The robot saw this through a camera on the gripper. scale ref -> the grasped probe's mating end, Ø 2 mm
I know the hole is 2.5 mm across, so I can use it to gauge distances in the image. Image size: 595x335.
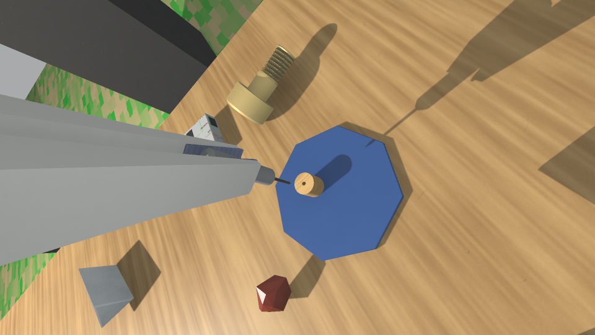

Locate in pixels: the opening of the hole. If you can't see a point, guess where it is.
[303, 183]
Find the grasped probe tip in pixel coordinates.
[290, 183]
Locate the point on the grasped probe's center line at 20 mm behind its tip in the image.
[272, 178]
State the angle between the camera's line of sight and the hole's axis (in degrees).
30.5
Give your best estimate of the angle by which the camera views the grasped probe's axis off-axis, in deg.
33.5
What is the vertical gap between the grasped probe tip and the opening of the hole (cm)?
1.44
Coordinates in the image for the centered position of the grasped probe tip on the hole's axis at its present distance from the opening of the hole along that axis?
[293, 179]
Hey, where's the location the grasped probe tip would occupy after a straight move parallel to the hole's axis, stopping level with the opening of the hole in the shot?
[301, 186]
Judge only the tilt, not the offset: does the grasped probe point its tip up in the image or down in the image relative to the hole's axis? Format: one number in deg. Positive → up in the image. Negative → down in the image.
+0.2
